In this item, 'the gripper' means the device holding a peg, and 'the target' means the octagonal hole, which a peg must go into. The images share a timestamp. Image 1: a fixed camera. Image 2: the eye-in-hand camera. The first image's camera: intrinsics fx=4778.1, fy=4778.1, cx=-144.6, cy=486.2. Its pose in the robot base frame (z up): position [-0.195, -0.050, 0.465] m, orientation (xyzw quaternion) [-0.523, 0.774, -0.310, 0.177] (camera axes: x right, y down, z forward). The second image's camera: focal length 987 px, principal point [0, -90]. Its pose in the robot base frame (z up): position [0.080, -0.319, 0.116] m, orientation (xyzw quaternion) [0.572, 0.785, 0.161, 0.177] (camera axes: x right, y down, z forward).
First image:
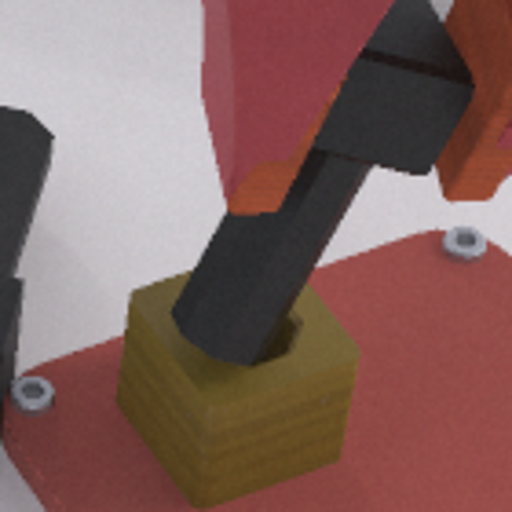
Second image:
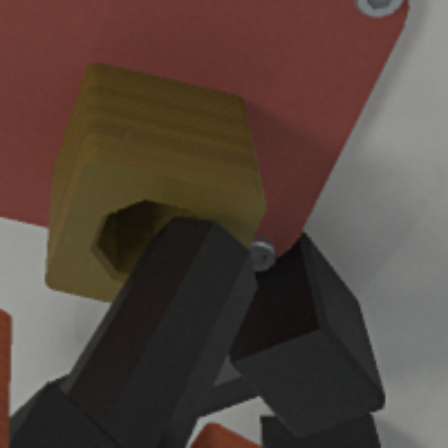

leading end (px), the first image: [217, 333]
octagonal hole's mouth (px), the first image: [244, 324]
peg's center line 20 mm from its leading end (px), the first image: [287, 209]
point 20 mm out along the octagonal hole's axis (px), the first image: [262, 213]
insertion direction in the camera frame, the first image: [-0.05, 0.67, 0.74]
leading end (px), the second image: [203, 261]
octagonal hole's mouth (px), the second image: [151, 245]
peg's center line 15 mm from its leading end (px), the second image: [157, 348]
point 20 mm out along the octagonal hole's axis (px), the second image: [159, 387]
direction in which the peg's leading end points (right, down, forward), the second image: [0.50, -0.35, 0.79]
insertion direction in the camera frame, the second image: [0.09, -0.45, 0.89]
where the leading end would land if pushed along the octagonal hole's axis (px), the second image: [201, 243]
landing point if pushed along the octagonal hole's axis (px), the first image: [215, 349]
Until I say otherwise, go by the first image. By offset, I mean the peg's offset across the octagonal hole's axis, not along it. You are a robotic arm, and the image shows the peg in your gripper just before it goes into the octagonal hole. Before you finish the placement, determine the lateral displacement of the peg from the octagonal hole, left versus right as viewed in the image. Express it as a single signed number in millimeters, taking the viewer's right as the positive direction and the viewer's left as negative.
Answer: -3.2 mm
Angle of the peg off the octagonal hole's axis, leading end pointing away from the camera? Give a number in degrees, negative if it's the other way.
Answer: -17
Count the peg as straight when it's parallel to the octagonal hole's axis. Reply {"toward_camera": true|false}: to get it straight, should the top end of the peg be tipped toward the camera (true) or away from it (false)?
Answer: {"toward_camera": true}
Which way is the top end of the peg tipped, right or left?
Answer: It's tipped right.
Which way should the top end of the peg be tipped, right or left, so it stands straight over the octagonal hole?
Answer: It should be tipped left.
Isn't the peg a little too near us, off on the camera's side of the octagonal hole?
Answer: Yes
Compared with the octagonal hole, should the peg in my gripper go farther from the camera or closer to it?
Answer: It should go farther from the camera.
